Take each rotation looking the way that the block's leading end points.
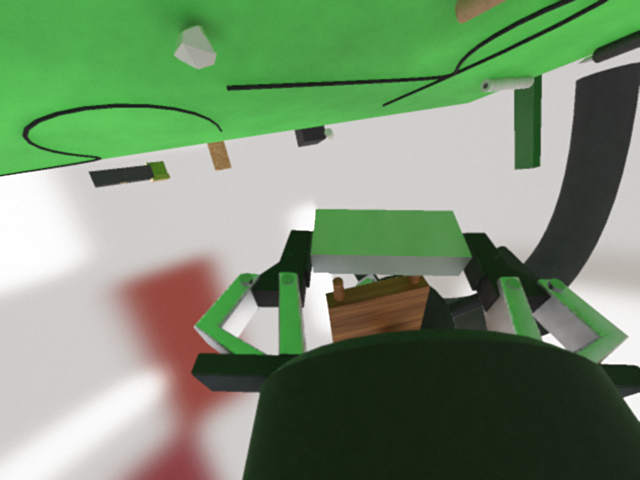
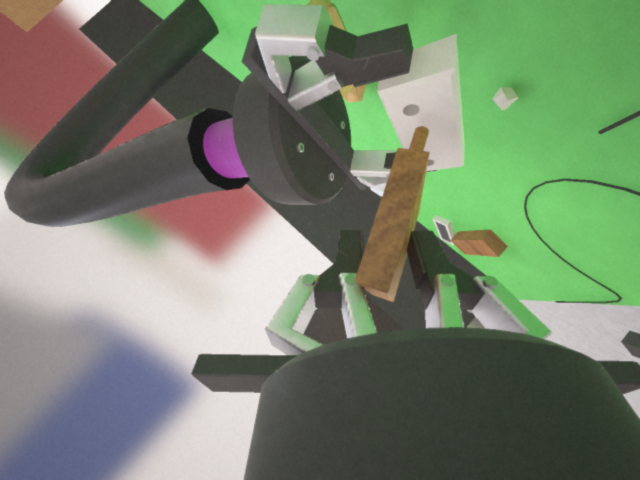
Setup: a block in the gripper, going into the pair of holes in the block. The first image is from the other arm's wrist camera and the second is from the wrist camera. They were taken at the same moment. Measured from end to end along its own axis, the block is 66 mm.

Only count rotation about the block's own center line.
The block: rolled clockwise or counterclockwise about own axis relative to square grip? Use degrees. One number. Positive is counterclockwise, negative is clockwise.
14
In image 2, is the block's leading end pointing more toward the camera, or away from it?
Away
